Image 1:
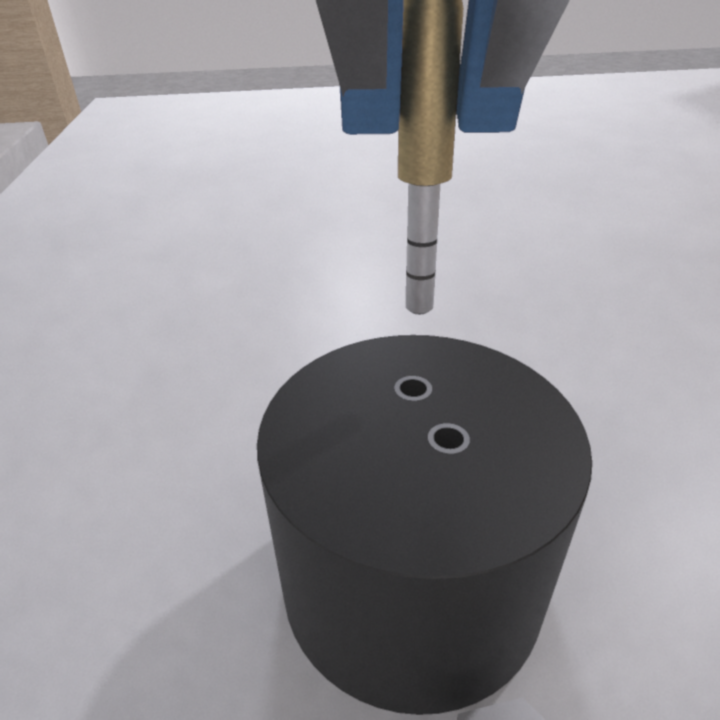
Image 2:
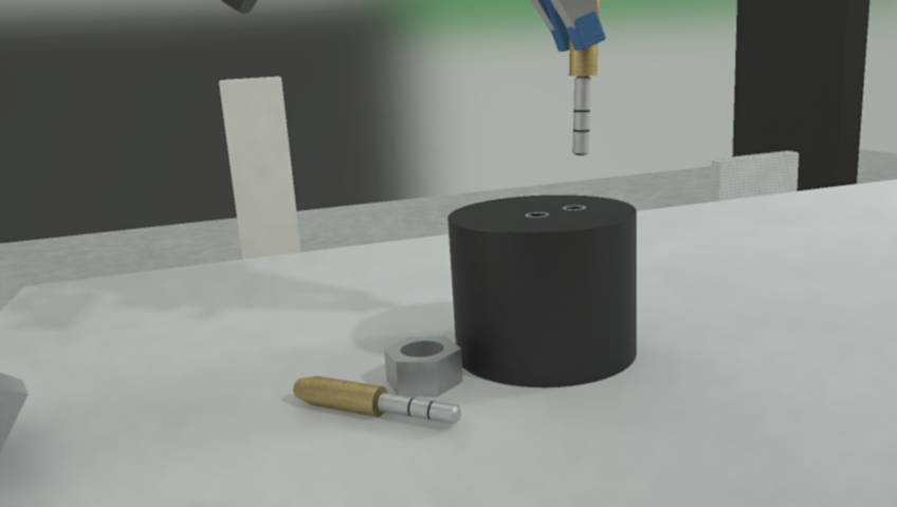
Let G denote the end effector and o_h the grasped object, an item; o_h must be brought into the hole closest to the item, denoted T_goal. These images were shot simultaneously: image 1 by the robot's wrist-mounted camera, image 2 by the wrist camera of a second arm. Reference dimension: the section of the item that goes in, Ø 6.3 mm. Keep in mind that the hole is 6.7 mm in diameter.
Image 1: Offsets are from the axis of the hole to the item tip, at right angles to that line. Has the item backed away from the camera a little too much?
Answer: Yes
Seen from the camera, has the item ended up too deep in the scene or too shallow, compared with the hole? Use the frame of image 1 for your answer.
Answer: Too deep
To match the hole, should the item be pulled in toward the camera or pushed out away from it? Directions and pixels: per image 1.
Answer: Pulled in
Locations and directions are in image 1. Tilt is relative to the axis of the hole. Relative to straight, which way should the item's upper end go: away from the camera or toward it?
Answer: Its upper end should go toward the camera.
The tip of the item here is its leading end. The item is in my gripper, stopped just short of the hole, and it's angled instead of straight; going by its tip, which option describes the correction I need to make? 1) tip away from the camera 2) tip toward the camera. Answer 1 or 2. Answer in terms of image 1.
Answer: 1
